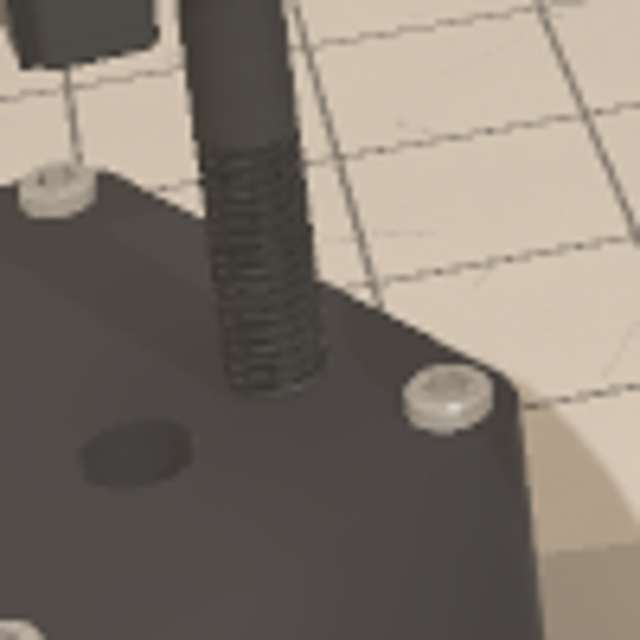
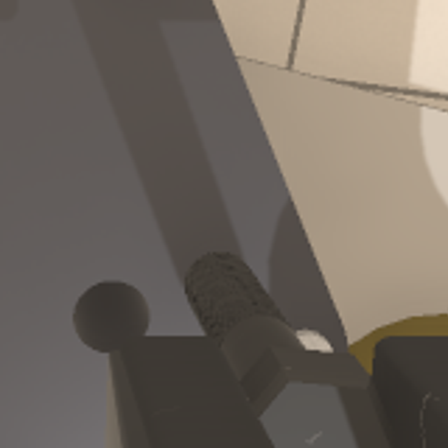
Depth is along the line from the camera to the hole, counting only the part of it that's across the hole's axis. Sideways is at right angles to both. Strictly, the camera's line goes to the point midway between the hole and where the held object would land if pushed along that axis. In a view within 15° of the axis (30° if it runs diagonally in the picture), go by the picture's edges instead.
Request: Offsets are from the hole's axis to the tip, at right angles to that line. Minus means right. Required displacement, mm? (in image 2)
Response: 12.6 mm
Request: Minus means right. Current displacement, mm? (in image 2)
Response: -12.6 mm
